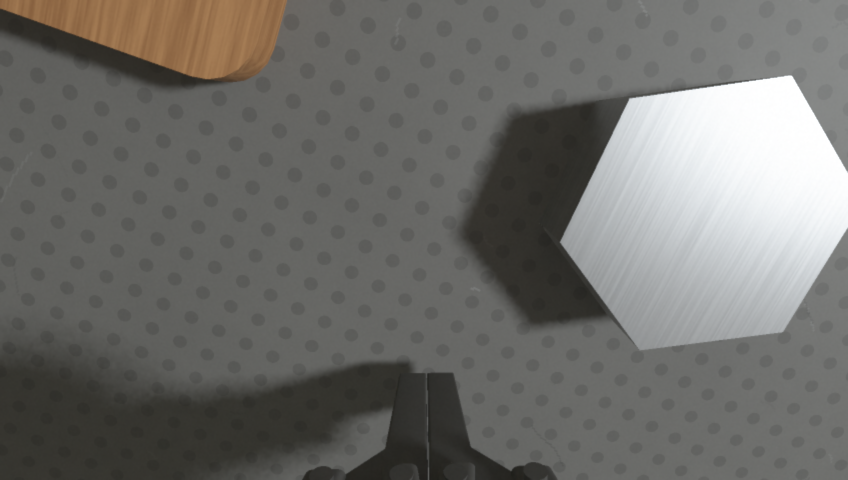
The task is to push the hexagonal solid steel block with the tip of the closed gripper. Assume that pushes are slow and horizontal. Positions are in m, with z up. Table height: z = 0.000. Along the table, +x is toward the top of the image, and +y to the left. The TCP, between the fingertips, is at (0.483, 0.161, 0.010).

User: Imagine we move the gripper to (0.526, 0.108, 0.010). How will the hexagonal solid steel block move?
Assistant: It slides along with almost no turn.

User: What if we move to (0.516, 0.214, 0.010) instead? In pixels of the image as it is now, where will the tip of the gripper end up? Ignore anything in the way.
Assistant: (214, 276)

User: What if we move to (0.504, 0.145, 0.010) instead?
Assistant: (488, 320)

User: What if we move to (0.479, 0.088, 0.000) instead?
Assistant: (681, 388)
